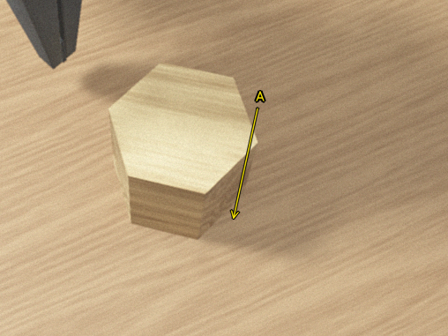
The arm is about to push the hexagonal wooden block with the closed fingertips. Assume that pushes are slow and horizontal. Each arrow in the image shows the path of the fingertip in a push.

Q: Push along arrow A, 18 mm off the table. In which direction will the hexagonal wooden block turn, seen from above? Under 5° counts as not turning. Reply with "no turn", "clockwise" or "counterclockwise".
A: clockwise
